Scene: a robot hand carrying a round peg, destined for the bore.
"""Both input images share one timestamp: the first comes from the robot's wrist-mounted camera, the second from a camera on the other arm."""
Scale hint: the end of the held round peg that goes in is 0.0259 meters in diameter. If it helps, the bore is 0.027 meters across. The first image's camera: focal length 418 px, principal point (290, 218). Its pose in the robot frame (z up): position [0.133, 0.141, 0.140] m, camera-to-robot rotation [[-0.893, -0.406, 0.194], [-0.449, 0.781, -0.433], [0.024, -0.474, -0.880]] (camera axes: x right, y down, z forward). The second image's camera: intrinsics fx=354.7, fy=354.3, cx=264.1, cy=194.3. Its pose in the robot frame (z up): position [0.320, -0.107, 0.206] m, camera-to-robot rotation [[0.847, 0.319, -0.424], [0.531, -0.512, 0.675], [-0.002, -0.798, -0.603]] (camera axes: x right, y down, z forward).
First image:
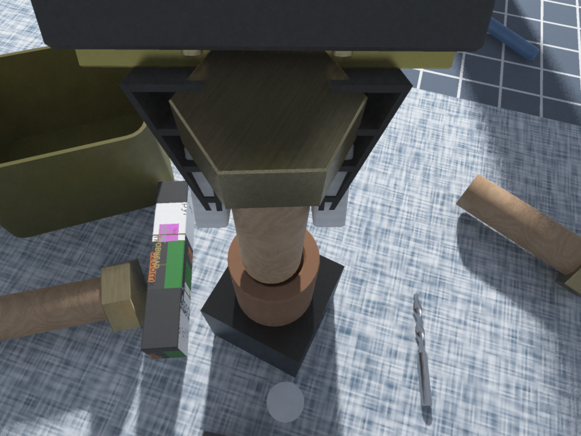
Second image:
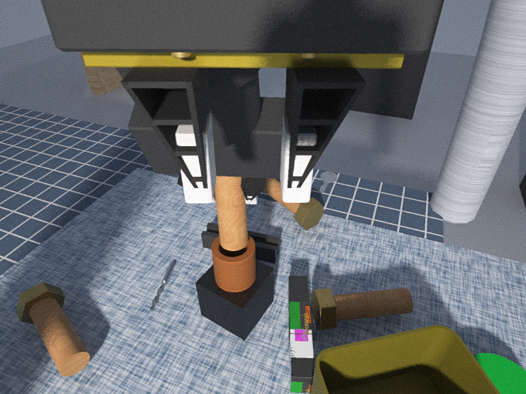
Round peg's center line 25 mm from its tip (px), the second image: (232, 220)
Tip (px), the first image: (271, 254)
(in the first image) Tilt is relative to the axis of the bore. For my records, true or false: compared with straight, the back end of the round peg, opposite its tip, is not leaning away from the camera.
True
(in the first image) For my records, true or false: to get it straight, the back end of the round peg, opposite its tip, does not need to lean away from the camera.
False
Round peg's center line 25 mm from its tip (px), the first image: (271, 231)
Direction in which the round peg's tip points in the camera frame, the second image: [0.01, 0.83, 0.56]
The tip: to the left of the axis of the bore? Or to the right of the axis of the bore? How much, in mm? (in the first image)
1 mm left
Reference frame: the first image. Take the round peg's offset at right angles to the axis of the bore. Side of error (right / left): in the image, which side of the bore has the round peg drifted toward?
Left
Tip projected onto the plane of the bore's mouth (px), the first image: (271, 259)
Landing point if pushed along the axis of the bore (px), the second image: (234, 245)
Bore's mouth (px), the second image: (233, 245)
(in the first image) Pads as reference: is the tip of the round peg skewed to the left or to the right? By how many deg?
1 deg left
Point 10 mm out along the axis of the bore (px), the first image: (273, 247)
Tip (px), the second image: (234, 241)
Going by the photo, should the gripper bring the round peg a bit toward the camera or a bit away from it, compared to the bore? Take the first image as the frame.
A bit away from the camera, 1 mm.
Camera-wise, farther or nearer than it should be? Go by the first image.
Nearer
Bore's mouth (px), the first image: (273, 256)
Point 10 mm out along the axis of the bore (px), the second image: (232, 238)
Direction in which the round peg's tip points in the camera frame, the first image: [-0.04, 0.43, 0.90]
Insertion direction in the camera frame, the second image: [0.00, 0.80, 0.60]
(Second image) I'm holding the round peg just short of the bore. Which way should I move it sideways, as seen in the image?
Left.
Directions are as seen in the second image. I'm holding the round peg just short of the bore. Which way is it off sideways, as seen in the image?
Right.
